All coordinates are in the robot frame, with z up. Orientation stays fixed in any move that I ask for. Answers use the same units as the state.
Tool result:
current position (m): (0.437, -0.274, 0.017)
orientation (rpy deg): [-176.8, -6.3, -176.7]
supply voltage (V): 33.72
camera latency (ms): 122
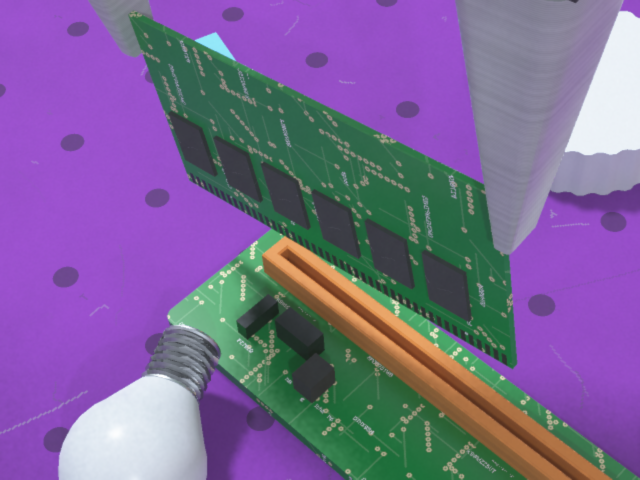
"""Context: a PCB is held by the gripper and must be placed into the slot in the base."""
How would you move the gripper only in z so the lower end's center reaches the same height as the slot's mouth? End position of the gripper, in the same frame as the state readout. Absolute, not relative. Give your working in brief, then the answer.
Now at (0.437, -0.274, 0.017)
Move by (0.000, 0.000, -0.017)
x: 0.437 + 0.000 = 0.437
y: -0.274 + 0.000 = -0.274
z: 0.017 - 0.017 = 0.000
=> (0.437, -0.274, 0.000)
